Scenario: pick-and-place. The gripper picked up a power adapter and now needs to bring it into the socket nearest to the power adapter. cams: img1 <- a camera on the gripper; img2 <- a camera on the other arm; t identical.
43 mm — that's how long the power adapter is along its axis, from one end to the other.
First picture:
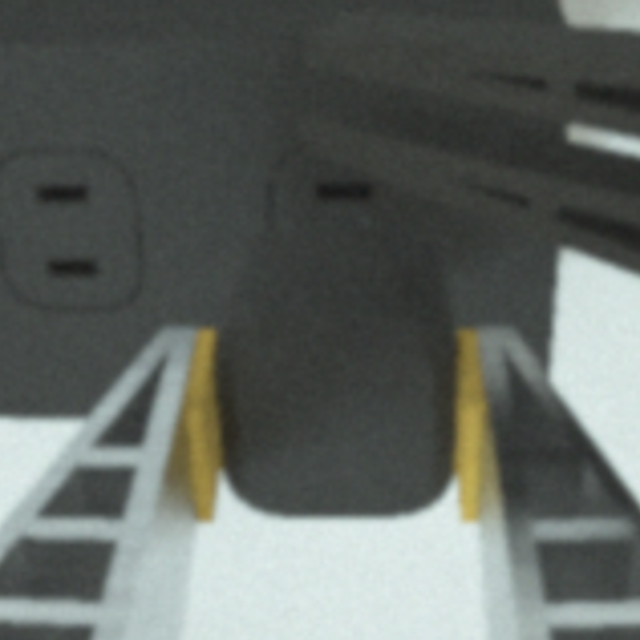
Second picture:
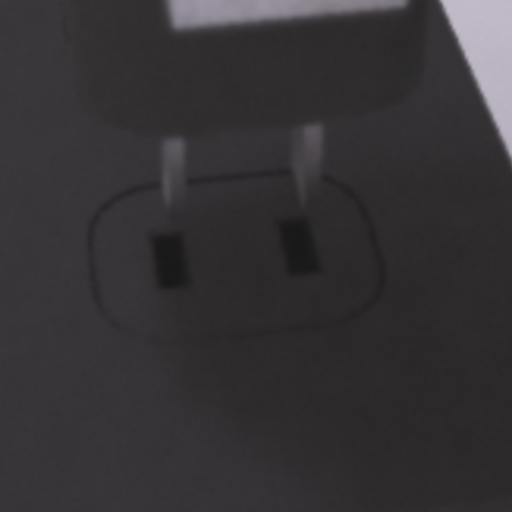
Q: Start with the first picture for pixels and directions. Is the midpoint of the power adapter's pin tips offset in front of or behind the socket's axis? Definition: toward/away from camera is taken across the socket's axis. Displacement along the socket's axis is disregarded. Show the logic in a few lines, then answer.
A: The first picture: tip at (344, 250), socket at (344, 230)
The second picture: tip at (240, 196), socket at (233, 251)
Let g be the gap along the axis, d the offset away from the first picture's camera, and s the offset to the right in the first picture
s ≈ 0.0 mm
In the first picture it looks 2.8 mm out along the axis: 0.49 g + 0.87 d = 2.8
In the second picture it looks 5.2 mm out along the axis: 0.73 g - 0.06 d - 0.68 s = 5.2
Solving: g = 7.1 mm, d = -0.8 mm
Answer: In front
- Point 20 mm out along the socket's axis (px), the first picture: (342, 302)
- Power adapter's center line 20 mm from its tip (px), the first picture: (341, 326)
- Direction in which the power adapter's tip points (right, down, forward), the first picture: [0.02, -0.49, 0.87]
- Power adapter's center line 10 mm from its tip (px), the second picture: (239, 114)
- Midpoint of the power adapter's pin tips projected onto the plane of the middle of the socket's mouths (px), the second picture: (241, 251)
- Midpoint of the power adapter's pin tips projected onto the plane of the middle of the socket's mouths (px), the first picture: (345, 226)
